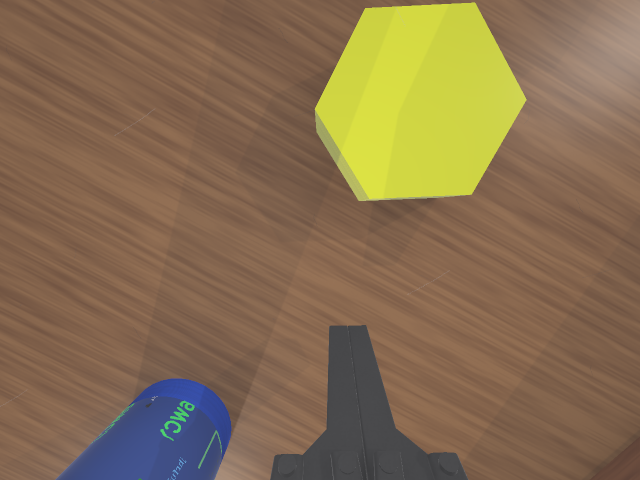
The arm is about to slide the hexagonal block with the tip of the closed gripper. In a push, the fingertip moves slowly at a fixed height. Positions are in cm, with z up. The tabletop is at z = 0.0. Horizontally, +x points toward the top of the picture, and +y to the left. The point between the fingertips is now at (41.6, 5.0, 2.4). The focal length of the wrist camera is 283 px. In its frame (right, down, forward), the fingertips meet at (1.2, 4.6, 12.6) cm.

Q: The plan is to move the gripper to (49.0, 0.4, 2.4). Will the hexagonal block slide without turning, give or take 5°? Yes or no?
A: No
